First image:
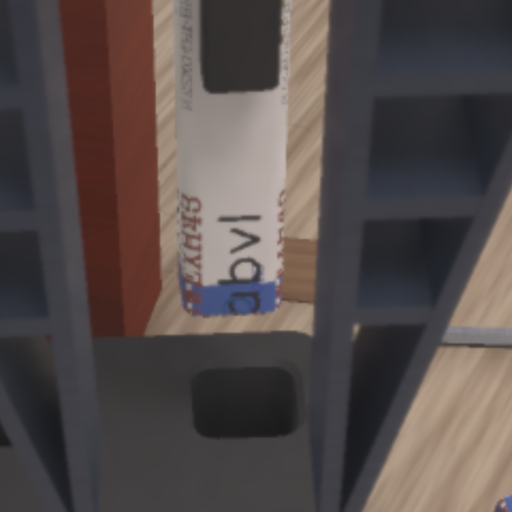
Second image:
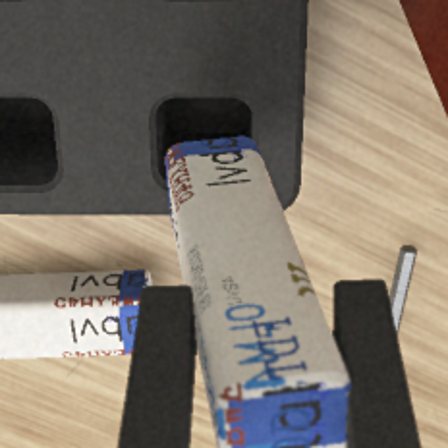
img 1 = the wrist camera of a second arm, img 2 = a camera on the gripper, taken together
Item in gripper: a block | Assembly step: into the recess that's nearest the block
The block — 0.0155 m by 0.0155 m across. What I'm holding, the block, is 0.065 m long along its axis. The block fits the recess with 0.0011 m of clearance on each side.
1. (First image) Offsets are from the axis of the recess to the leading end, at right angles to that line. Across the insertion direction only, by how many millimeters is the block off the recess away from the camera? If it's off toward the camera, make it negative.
+2.0 mm
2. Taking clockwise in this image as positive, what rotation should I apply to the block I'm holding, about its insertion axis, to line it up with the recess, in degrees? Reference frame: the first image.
+2°
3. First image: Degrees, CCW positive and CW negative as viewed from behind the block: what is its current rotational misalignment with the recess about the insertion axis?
2°
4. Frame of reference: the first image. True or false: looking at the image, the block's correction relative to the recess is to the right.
True
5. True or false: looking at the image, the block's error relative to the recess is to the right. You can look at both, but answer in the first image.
False
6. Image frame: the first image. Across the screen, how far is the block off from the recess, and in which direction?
2.8 mm to the left
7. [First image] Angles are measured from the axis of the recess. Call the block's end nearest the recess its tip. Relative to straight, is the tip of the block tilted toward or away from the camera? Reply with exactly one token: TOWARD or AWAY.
TOWARD
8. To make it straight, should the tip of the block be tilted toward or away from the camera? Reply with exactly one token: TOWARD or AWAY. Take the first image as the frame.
AWAY
